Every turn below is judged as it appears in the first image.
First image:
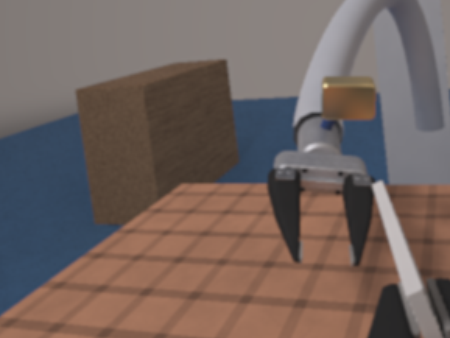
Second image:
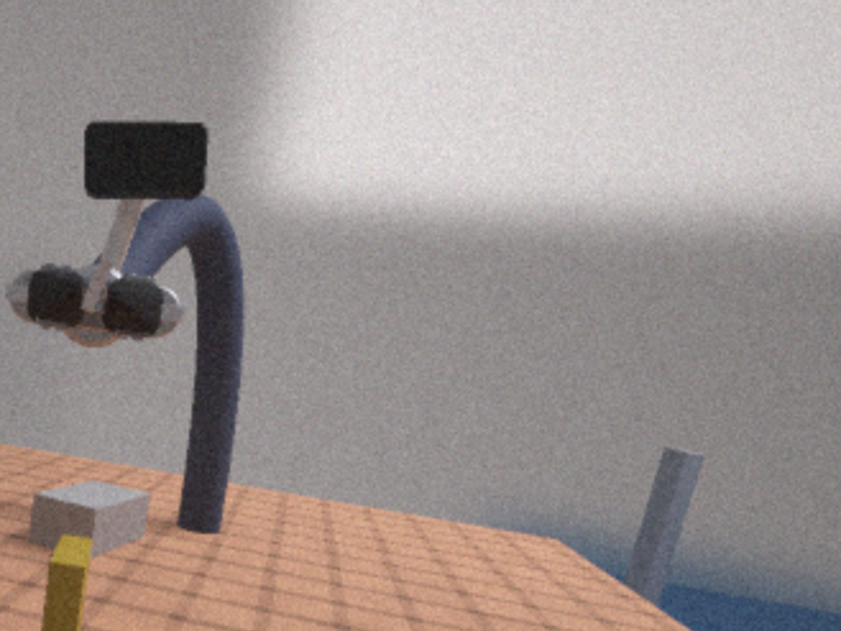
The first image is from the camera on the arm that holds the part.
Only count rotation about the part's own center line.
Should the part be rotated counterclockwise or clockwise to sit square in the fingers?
clockwise
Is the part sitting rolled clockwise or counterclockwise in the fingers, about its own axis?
counterclockwise
